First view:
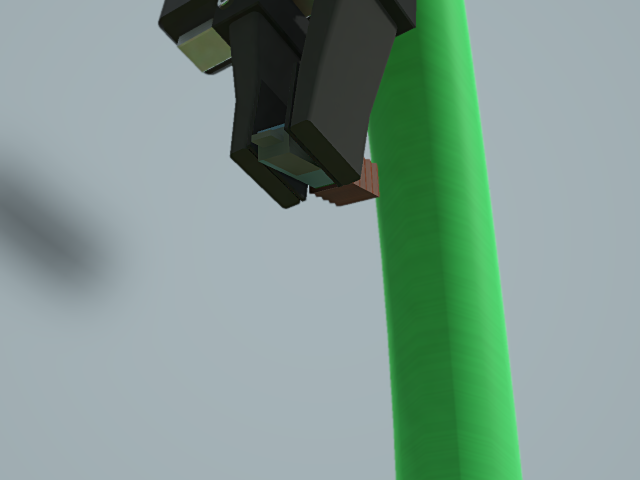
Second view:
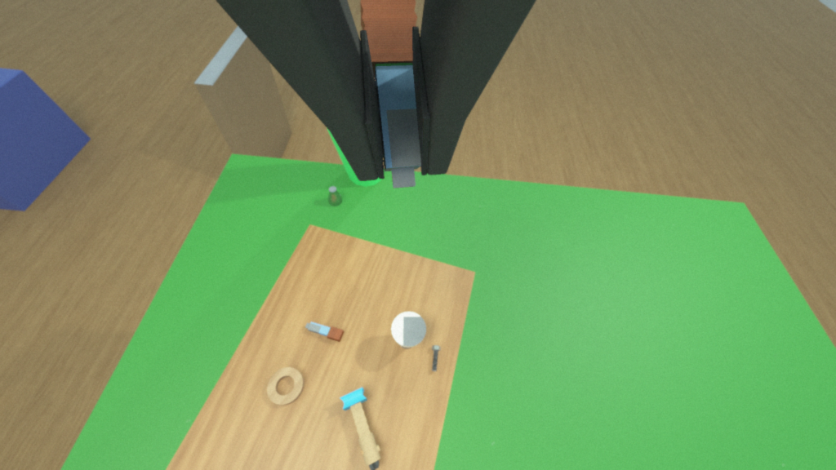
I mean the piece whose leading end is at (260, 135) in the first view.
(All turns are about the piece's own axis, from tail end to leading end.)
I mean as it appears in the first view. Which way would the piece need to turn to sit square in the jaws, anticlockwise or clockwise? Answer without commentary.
anticlockwise
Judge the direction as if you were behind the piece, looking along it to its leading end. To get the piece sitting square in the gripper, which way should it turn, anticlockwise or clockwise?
clockwise
